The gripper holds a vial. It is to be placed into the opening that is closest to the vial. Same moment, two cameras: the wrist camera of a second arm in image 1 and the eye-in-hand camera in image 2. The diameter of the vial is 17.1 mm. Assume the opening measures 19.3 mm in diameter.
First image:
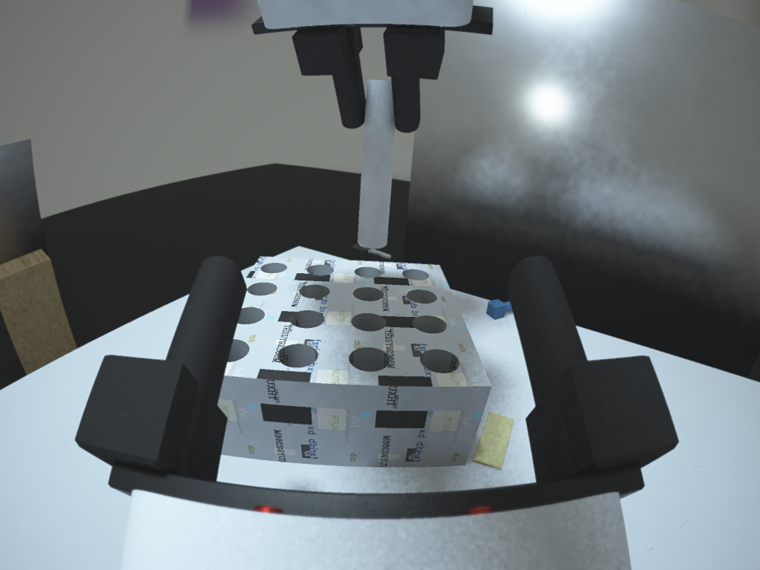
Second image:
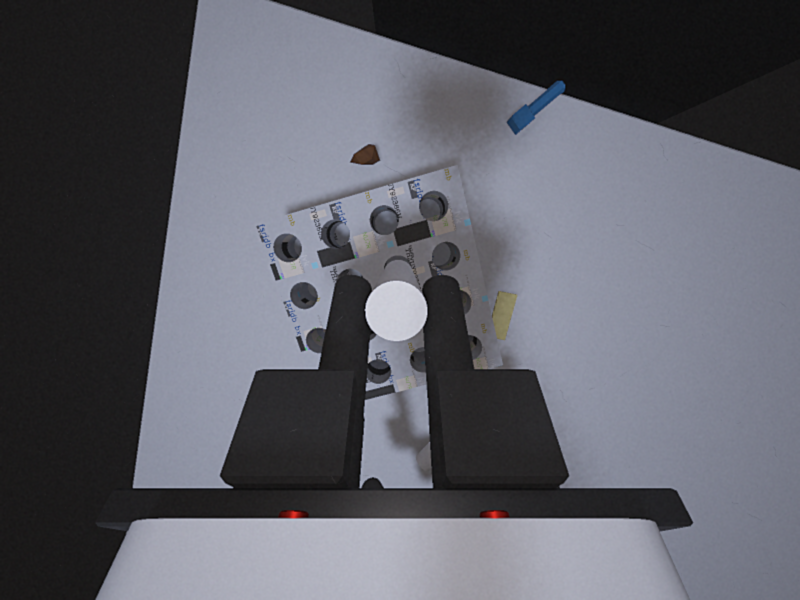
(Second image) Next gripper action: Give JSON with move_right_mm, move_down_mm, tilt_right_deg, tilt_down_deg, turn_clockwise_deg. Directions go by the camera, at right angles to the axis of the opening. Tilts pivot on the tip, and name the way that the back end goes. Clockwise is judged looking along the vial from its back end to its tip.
{"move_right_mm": -0.4, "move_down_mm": 0.1, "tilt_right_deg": 0, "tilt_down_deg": 0, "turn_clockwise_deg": 0}
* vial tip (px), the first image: (372, 244)
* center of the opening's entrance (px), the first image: (368, 293)
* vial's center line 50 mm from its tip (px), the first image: (377, 159)
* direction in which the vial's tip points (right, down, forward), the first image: [-0.07, 0.90, 0.43]
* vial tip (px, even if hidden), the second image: (398, 274)
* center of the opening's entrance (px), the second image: (397, 269)
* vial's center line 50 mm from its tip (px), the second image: (397, 287)
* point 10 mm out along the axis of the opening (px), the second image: (397, 271)
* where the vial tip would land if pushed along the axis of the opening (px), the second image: (398, 269)
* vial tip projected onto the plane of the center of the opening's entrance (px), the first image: (369, 293)
